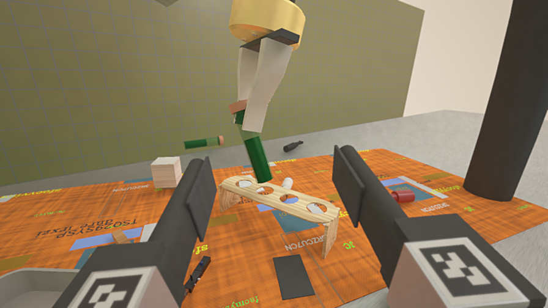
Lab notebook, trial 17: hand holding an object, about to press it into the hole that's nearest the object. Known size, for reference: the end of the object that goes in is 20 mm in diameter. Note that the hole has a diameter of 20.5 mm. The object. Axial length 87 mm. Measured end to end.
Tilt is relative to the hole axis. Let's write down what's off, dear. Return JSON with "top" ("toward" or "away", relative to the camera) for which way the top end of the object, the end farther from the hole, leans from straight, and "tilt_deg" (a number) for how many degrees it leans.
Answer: {"top": "away", "tilt_deg": 12.5}
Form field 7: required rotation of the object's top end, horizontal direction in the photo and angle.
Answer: Right, 17.7°
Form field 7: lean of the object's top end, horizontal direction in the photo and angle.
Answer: Left, 17.7°
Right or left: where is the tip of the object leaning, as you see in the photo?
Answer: right
